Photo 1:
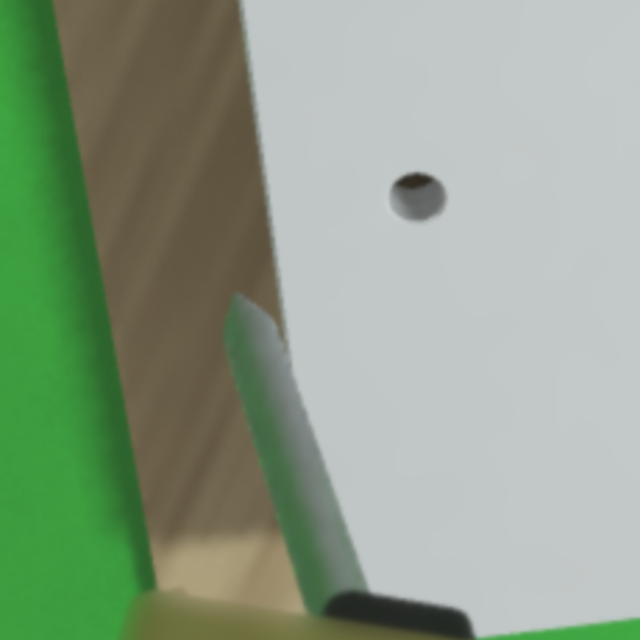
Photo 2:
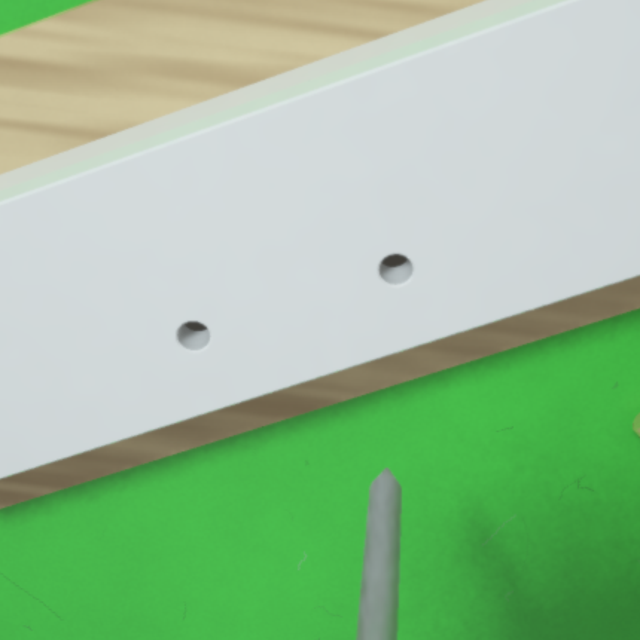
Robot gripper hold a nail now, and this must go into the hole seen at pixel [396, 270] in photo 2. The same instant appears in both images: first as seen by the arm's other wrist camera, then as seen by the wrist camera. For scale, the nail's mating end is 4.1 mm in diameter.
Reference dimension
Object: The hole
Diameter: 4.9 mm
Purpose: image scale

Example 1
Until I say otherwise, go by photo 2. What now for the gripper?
Tilt the nail's tail end 4° to the right and 9° further from the camera, pivoting on its tip. Shift the nail 4.4 mm to the right and 15.8 mm nearer to the camera. Then push it straight in.
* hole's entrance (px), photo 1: (416, 198)
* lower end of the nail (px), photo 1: (237, 295)
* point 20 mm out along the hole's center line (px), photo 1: (429, 315)
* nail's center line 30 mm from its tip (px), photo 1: (307, 509)
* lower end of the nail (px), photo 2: (387, 469)
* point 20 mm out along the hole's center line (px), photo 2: (405, 333)
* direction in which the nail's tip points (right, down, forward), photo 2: [0.10, -0.22, 0.97]
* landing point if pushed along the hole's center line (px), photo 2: (377, 368)
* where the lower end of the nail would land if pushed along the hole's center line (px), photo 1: (241, 136)
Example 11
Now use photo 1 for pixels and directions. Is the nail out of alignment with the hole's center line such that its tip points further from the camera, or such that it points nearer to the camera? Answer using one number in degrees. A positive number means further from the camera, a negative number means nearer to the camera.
2
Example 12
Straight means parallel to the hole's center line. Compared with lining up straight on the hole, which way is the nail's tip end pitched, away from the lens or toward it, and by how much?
Away from the lens, 2°
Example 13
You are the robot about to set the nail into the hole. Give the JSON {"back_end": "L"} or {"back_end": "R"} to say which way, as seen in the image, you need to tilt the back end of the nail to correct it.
{"back_end": "L"}
